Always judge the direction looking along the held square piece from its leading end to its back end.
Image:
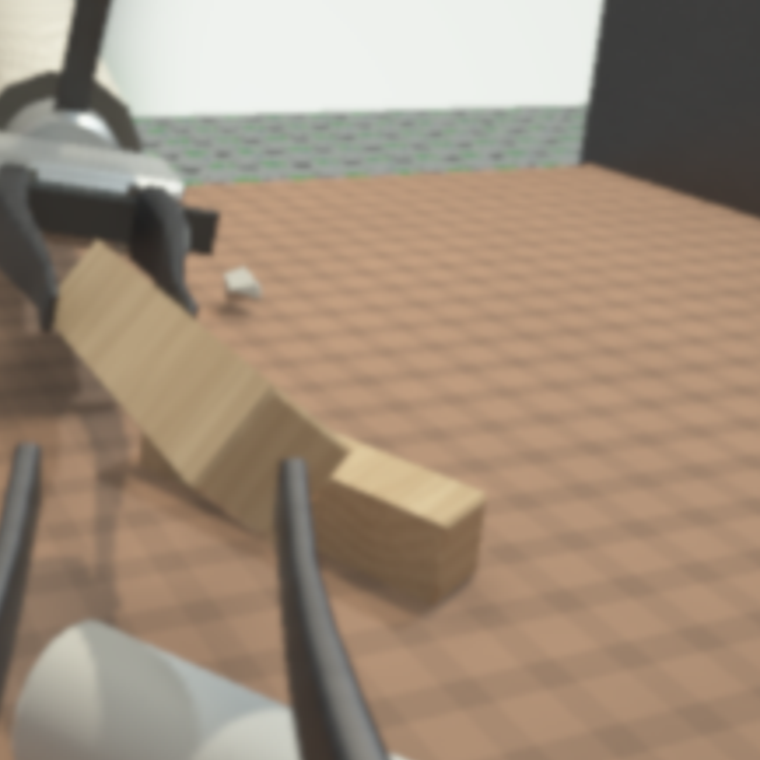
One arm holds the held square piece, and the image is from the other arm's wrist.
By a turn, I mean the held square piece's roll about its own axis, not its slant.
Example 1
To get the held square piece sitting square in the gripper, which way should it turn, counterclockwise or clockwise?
counterclockwise

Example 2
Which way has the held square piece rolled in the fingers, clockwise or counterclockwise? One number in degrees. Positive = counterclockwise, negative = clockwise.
-32

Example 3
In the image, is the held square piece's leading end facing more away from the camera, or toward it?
toward
